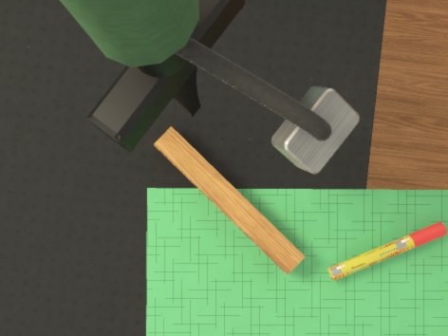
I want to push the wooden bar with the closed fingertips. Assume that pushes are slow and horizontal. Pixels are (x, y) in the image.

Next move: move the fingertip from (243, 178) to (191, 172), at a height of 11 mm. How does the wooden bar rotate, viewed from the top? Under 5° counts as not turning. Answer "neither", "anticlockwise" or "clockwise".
anticlockwise

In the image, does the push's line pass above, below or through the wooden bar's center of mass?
Above it

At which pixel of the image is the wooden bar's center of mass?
(228, 200)
